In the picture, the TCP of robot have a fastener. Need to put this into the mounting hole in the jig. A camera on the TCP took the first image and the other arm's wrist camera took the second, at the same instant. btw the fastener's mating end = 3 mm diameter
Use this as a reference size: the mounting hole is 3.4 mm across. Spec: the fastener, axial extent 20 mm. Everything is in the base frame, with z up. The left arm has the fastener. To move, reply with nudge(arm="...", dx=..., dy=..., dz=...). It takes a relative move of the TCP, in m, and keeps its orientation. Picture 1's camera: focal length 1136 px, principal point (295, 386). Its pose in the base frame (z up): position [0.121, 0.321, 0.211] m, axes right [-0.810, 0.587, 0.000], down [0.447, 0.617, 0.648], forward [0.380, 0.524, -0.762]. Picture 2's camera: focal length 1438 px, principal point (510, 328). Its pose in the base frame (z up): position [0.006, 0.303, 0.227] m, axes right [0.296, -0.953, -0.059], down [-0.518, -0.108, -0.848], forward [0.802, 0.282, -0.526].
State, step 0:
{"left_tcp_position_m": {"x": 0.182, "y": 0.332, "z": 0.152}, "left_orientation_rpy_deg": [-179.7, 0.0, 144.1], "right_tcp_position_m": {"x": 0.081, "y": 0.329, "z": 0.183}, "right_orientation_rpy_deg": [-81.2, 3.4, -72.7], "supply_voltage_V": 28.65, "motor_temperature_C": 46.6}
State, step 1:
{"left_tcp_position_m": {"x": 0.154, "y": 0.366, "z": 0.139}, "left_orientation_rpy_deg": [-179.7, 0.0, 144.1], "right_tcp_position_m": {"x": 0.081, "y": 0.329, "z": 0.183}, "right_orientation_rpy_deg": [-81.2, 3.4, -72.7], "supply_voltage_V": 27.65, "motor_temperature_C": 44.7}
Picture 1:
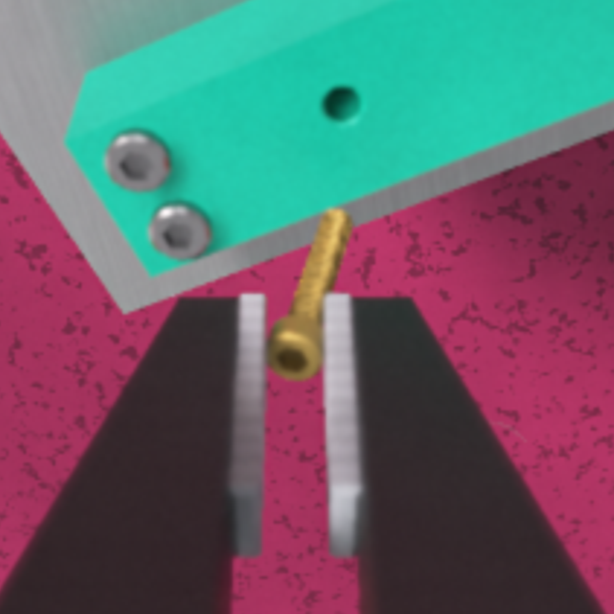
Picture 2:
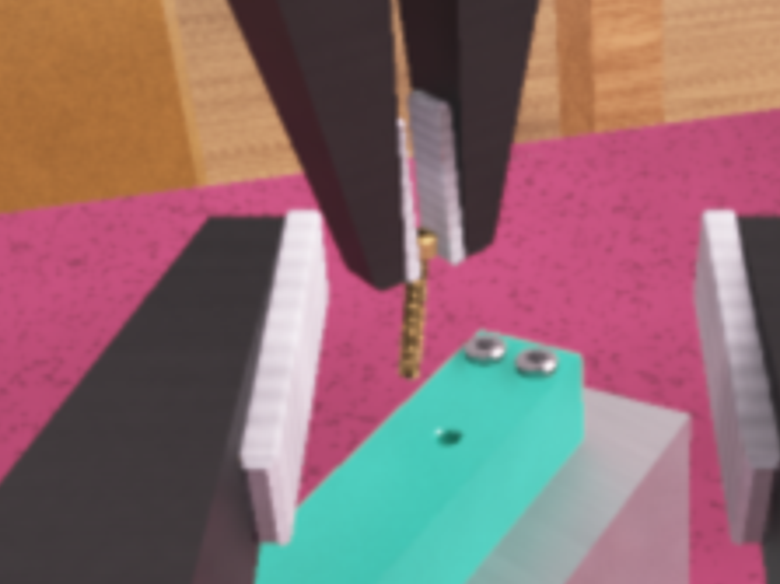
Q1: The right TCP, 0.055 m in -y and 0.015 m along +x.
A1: nudge(arm="right", dx=0.015, dy=-0.055, dz=0.000)
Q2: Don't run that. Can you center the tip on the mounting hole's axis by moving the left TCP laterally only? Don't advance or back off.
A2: nudge(arm="left", dx=-0.006, dy=-0.007, dz=0.000)
